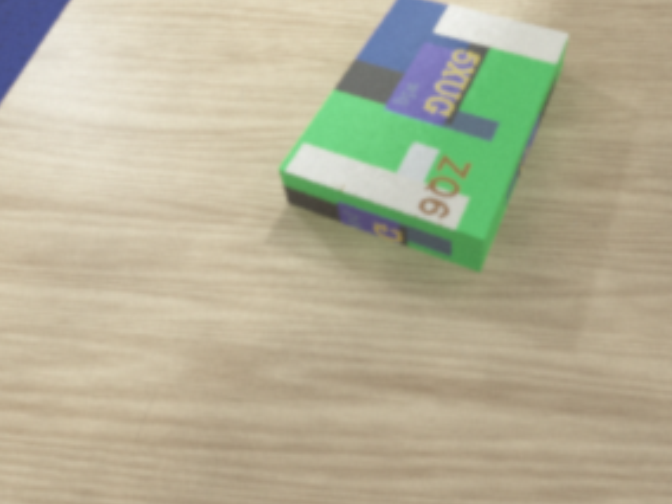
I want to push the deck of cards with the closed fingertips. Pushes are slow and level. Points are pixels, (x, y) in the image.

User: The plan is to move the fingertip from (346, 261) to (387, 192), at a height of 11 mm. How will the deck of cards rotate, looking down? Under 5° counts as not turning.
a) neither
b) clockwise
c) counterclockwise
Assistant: a
